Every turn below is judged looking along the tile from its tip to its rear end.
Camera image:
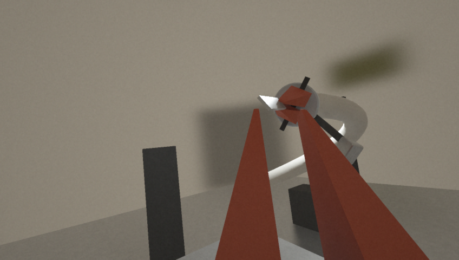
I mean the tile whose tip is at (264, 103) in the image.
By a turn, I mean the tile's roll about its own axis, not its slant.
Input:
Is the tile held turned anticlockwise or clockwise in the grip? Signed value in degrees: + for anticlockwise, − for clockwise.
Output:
-22.3
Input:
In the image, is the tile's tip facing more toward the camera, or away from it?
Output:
toward
